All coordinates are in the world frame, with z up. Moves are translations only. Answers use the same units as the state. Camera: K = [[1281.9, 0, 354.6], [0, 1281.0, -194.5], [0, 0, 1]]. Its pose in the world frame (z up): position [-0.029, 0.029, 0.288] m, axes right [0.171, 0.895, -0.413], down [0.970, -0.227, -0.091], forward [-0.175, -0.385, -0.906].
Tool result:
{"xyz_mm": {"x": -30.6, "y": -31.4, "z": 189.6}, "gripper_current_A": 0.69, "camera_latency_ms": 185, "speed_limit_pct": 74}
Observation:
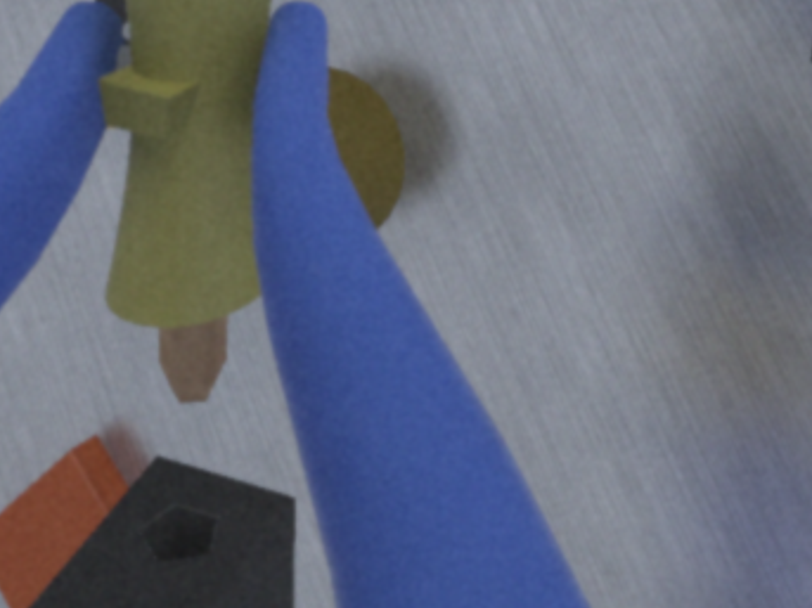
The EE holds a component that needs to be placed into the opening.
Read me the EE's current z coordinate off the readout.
189.6
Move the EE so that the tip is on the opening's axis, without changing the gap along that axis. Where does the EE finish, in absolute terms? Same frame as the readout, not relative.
{"x": -30.0, "y": -31.5, "z": 191.9}
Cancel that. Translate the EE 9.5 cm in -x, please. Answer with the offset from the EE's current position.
{"x": -95.0, "y": 0.0, "z": 0.0}
